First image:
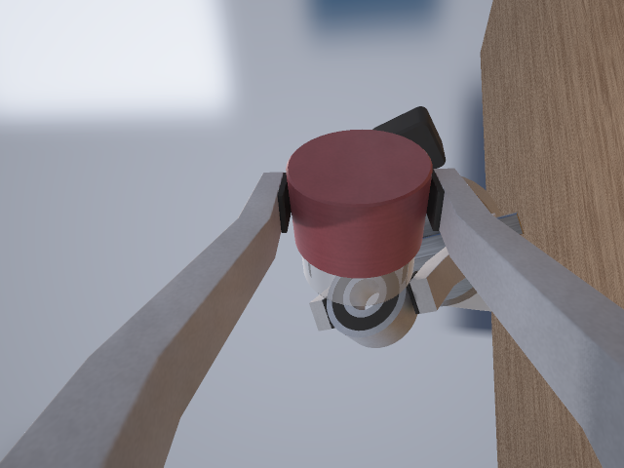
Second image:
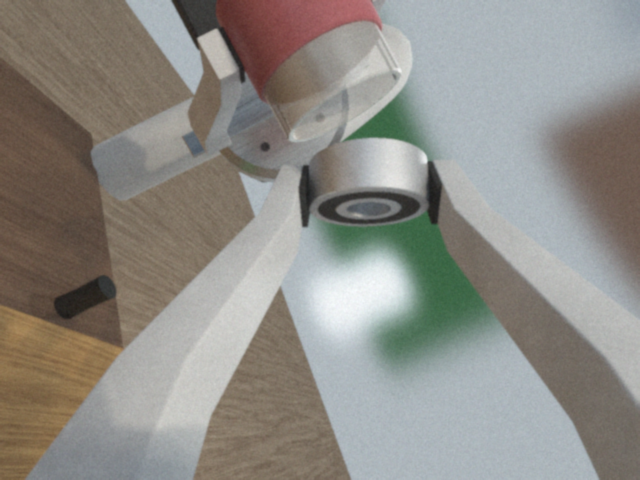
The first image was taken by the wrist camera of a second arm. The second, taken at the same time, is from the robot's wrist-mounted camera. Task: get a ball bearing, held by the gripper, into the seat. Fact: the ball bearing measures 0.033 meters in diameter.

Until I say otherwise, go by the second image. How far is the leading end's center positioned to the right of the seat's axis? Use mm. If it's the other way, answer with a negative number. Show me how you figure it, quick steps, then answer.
Leading end at [366, 166], seat at [344, 109]
Gap along the axis ≈ 17.9 mm
Pushed straight in, it lands at [337, 110]
Its miss has a component of 7.2 px left
Scale that way ≈ 3.57 px/mm
Offset = 7.2 / 3.57 = 2.0 mm
Answer: -2.0
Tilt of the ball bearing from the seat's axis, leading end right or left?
right
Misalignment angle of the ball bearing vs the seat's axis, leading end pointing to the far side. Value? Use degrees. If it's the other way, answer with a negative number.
+22
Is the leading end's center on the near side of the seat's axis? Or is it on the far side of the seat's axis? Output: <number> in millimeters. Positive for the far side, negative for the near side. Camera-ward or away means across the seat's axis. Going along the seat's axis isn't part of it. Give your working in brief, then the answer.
The second image: leading end at [366, 166], seat at [344, 109]
The first image: leading end at [364, 294], seat at [357, 264]
Let g be the gap along the axis, d the offset away from the second image's camera, and s the offset to the right in the second image
s ≈ -2.0 mm
In the second image it looks 16.8 mm out along the axis: 0.97 g + 0.23 d = 16.8
In the first image it looks 11.2 mm out along the axis: 0.7 g + 0.69 d - 0.17 s = 11.2
Solving: g = 17.9 mm, d = -2.4 mm
Answer: -2.4
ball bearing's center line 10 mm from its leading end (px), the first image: [376, 304]
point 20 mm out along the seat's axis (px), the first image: [357, 301]
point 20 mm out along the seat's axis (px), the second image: [377, 170]
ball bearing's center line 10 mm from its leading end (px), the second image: [367, 199]
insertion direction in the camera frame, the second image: [-0.47, -0.88, -0.01]
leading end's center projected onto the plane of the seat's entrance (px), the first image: [364, 260]
